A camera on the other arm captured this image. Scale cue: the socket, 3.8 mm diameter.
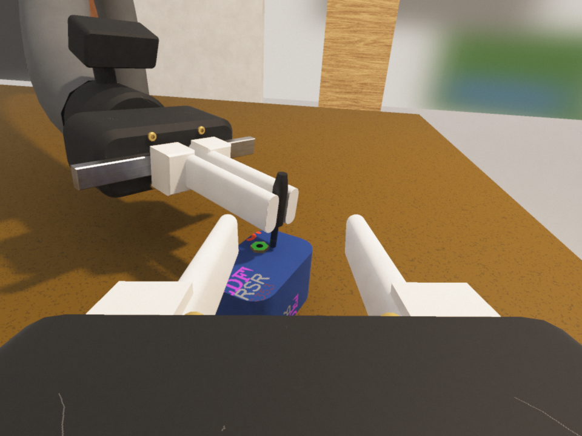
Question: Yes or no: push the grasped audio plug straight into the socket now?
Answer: No. Swing the grasped audio plug's top 4.6° to the left, pivoting on its leading end. Move the grasped audio plug 7 mm to the left and 1 mm further from the camera. Then guide it straight in.
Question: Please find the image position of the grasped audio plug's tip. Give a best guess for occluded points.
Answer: (272, 246)
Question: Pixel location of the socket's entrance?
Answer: (259, 245)
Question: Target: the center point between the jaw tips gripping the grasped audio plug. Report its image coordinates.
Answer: (282, 210)
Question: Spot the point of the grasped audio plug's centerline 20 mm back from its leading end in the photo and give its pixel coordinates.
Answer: (277, 212)
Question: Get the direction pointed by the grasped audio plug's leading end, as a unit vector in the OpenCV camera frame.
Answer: [-0.13, 0.87, 0.47]
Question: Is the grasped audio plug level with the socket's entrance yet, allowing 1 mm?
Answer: yes
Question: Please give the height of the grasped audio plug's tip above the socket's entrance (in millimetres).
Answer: 0
